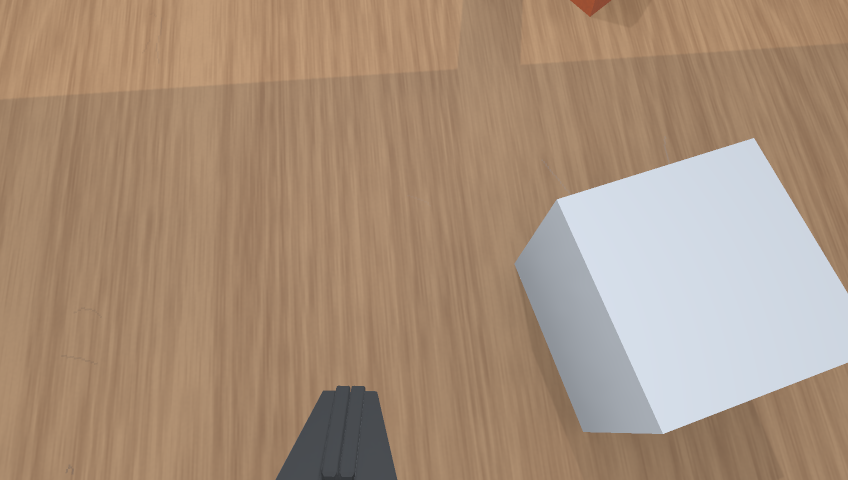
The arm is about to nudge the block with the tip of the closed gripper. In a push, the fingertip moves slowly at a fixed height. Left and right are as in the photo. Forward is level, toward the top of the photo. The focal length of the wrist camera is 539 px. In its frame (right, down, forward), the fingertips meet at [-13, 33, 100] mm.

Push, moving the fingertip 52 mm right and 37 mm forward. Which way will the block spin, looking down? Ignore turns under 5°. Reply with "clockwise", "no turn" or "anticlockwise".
clockwise
